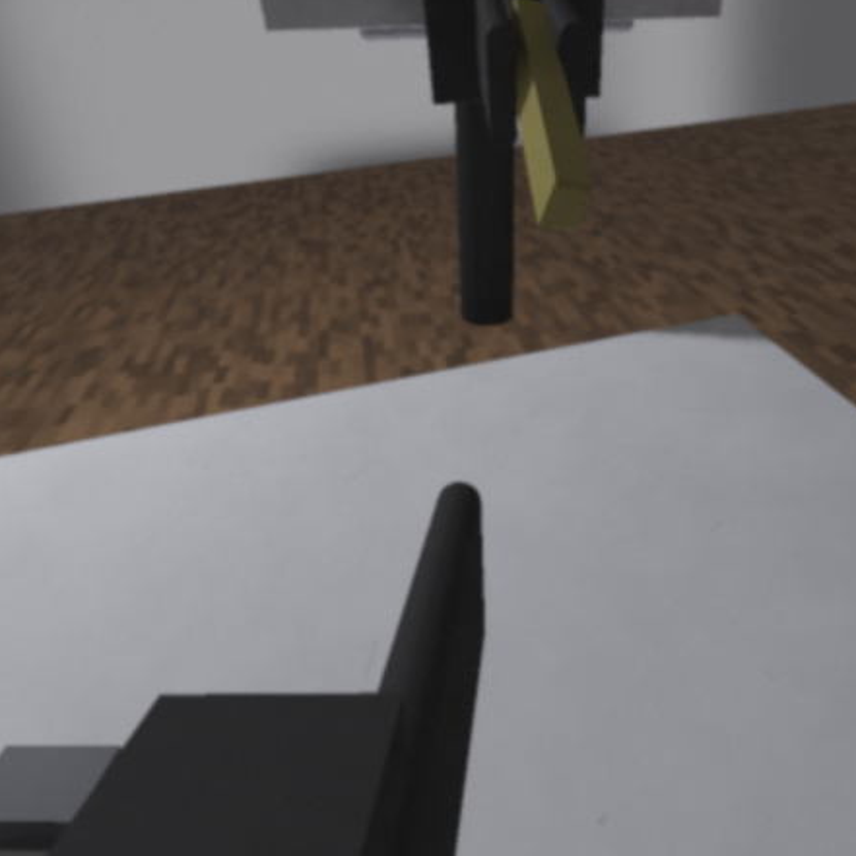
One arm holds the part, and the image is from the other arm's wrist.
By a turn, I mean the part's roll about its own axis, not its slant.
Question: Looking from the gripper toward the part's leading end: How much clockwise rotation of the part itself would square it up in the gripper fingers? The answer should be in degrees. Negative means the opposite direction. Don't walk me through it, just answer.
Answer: +15.3

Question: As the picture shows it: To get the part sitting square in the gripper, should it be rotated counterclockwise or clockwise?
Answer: counterclockwise

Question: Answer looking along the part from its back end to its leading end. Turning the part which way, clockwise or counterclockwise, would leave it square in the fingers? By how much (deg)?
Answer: clockwise, 15.3 degrees

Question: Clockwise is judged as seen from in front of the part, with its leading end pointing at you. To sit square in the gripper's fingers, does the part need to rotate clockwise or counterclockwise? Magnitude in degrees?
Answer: counterclockwise, 15.3 degrees
